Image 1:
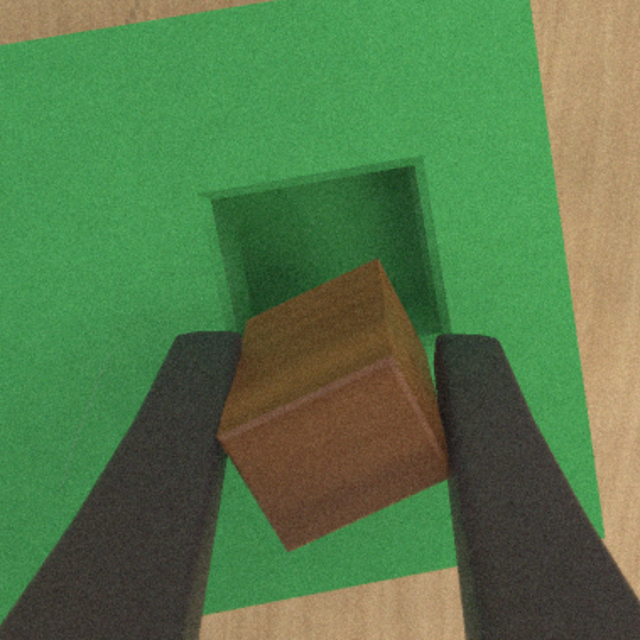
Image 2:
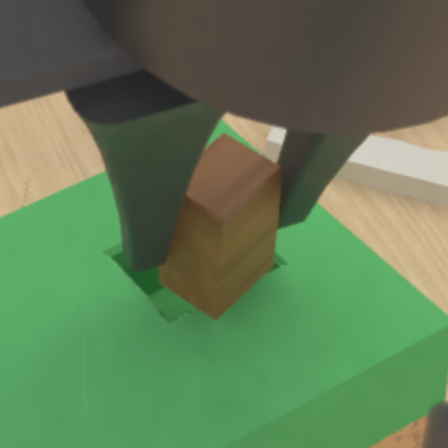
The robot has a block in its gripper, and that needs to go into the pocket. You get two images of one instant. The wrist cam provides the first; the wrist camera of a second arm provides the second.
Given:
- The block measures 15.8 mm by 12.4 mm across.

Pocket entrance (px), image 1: (328, 269)
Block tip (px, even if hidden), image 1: (338, 334)
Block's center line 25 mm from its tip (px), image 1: (338, 456)
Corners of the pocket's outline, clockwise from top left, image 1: (209, 201), (415, 165), (443, 334), (243, 371)
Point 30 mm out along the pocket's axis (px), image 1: (321, 349)
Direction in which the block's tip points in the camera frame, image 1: [-0.07, -0.27, 0.96]
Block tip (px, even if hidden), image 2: (216, 276)
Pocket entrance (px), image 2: (194, 257)
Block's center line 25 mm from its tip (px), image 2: (223, 176)
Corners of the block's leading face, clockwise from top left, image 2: (162, 284), (217, 234), (269, 268), (215, 319)
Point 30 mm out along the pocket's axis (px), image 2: (189, 123)
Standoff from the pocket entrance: 1.2 mm
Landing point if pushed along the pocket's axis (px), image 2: (216, 281)
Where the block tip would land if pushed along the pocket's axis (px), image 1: (338, 331)

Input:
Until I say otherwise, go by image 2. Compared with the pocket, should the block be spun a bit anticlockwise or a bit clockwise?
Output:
clockwise

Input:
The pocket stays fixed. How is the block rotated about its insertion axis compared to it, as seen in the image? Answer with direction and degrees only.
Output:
counterclockwise 16.5 degrees

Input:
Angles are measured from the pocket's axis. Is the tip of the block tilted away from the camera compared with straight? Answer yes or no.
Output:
yes

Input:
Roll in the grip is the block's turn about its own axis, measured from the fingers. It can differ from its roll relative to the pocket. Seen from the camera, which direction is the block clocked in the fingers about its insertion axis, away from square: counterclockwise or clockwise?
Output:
counterclockwise

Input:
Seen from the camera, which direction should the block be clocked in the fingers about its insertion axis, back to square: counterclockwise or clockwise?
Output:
clockwise

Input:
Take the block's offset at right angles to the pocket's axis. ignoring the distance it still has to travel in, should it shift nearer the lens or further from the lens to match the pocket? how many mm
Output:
further from the lens, 6.1 mm

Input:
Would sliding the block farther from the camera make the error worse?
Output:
No

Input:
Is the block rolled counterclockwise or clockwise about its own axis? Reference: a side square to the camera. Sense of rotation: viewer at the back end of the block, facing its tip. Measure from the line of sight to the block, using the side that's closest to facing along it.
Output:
Clockwise

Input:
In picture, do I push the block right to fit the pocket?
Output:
No

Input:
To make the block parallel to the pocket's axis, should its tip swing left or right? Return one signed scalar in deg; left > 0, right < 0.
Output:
-3.3

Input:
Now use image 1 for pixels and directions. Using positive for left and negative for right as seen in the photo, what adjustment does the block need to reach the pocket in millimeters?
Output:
+1.0 mm

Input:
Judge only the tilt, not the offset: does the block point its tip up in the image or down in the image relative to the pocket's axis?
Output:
Up

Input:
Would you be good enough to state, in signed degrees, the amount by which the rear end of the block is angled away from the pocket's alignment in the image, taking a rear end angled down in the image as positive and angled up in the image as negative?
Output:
+7.4°
